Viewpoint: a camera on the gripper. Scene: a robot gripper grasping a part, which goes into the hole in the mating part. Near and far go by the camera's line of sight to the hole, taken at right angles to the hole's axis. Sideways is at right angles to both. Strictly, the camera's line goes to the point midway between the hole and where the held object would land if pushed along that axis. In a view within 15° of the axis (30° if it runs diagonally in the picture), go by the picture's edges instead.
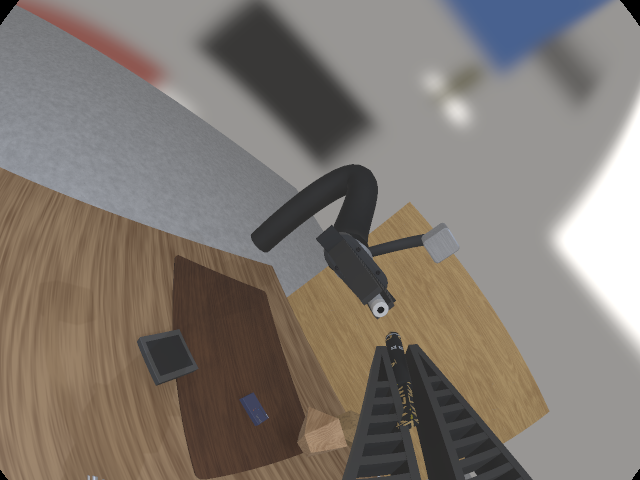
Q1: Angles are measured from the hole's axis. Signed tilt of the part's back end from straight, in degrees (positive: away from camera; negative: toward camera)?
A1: -6°
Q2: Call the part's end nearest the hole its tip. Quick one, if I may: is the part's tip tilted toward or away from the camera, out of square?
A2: Away
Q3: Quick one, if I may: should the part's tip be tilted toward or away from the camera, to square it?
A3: Toward
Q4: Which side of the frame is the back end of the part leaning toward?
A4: Left
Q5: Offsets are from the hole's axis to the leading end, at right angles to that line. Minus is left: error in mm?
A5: -1 mm
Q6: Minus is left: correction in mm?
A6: 1 mm
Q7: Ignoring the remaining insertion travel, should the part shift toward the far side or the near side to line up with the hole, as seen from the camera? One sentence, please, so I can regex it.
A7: It should shift toward the near side.
